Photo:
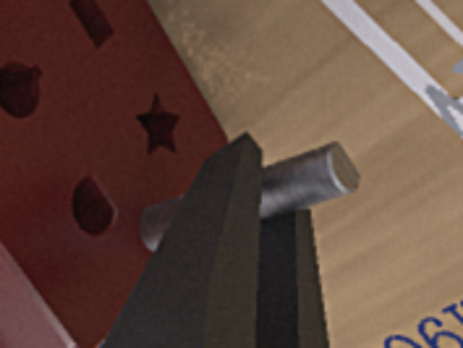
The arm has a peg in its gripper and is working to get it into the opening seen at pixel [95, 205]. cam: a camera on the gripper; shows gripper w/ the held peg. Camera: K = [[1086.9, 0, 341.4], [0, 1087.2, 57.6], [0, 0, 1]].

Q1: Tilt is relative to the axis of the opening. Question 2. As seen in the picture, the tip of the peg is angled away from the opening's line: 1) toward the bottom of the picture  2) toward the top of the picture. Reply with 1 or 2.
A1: 1
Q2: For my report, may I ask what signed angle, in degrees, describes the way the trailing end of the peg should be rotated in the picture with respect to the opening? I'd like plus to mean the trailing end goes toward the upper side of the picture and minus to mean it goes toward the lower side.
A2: -8°
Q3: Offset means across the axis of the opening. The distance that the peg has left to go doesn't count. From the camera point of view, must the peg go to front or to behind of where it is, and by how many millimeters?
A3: To front, 11.6 mm
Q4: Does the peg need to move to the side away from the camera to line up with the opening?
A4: No
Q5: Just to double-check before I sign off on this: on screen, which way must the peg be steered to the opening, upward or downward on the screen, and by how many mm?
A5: Upward, 5.1 mm
